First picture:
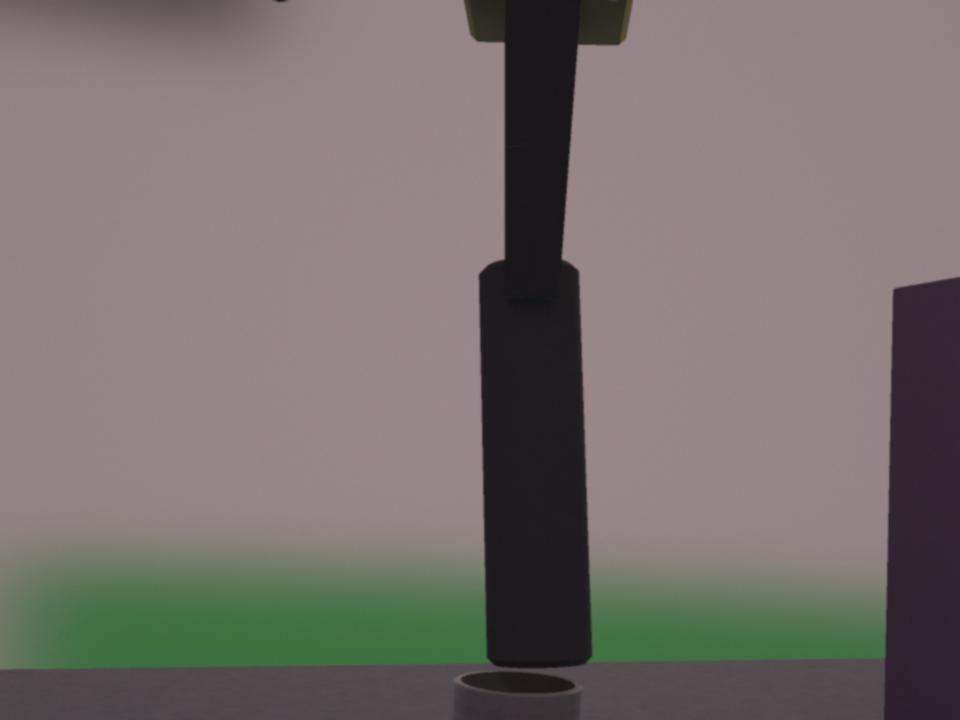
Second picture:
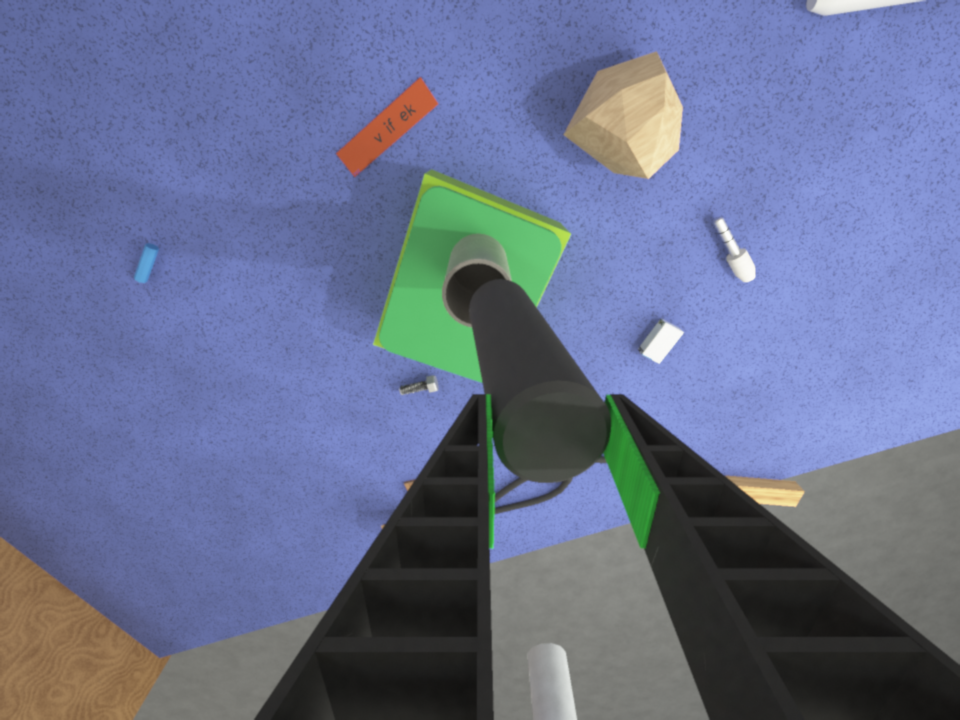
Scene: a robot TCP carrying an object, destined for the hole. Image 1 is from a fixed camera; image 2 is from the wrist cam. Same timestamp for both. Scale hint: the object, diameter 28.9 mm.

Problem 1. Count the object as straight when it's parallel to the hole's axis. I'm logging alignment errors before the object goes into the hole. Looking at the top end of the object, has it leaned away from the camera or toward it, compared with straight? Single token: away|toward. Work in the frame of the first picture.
away
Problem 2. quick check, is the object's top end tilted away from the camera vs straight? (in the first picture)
yes
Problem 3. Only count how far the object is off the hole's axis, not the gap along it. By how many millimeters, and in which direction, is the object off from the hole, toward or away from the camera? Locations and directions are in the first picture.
10.1 mm away from the camera
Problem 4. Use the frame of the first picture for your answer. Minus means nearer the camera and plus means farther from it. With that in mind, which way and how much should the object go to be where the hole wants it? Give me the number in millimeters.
-10.1 mm
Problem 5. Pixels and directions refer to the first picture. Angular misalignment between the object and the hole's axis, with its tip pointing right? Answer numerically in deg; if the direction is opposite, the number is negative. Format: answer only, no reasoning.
4
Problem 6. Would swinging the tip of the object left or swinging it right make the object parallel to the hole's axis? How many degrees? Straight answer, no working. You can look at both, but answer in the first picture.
4° left
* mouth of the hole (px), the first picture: (517, 682)
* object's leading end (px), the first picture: (539, 664)
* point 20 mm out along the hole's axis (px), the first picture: (521, 605)
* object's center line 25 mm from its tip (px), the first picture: (537, 571)
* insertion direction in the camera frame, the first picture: [-0.05, 1.00, -0.08]
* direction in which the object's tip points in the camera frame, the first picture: [0.02, 0.99, -0.16]
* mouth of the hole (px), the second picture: (477, 295)
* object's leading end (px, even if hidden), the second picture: (499, 308)
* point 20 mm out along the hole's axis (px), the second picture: (477, 310)
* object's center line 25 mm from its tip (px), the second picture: (506, 325)
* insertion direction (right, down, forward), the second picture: [0.00, -0.45, 0.89]
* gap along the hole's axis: 3.3 mm
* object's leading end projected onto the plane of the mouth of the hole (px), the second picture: (499, 306)
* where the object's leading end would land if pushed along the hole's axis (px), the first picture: (539, 676)
